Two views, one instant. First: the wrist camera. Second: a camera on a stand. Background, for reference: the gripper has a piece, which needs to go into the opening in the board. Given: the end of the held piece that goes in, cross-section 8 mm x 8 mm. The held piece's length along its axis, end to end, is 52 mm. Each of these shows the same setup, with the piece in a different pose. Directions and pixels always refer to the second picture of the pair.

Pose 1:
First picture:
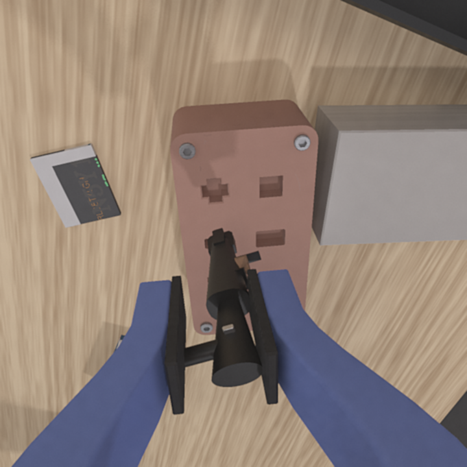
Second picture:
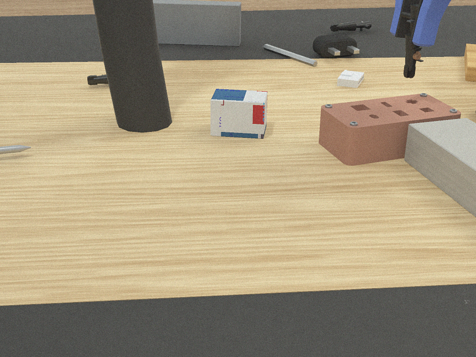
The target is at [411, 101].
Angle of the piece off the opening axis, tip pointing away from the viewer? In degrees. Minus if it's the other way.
0

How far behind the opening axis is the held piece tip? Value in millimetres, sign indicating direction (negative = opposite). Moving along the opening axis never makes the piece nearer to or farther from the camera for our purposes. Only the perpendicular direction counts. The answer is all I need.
-3

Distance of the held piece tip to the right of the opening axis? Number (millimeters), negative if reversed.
-4

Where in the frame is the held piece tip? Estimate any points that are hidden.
[408, 77]

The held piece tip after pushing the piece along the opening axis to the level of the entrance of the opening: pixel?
[405, 102]

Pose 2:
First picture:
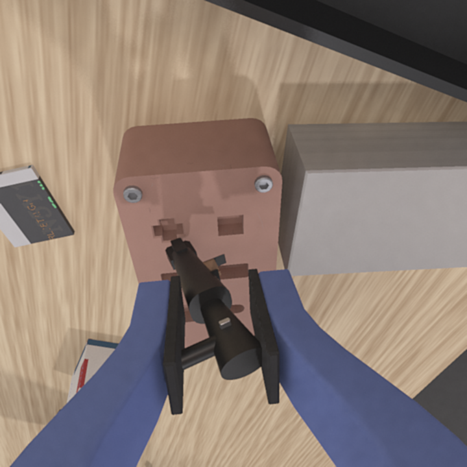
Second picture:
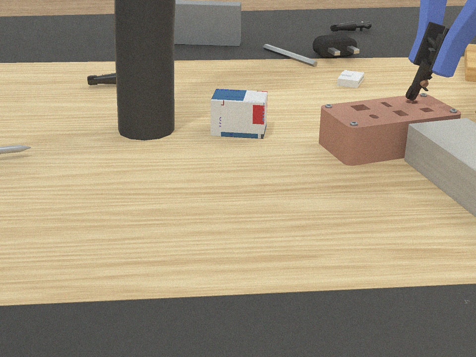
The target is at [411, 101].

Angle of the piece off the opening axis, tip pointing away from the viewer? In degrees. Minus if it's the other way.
8

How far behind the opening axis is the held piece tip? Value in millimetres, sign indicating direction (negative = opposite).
-4

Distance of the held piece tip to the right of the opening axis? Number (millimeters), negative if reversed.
-2

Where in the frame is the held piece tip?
[409, 98]

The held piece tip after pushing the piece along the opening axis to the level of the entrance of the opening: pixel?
[408, 102]

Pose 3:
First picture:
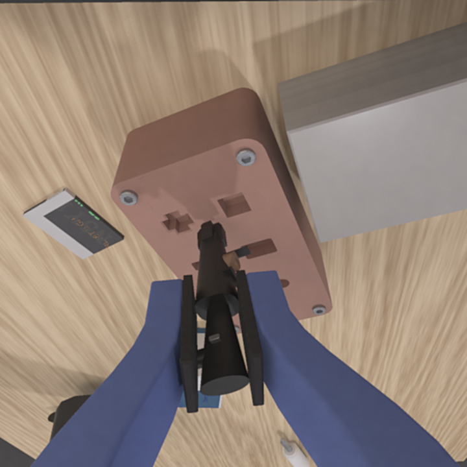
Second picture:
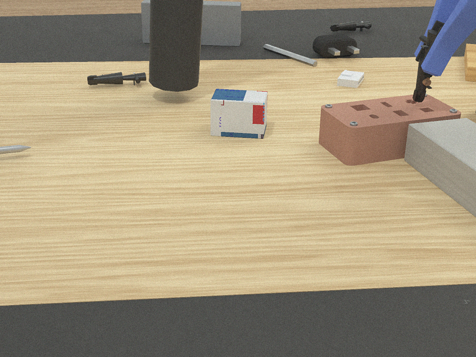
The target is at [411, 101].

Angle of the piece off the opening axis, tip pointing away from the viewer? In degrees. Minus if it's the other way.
4

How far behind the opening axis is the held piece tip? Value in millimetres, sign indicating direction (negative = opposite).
-10

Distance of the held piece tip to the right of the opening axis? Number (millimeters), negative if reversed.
4

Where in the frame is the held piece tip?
[417, 100]

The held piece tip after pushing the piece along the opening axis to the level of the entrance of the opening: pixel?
[417, 106]
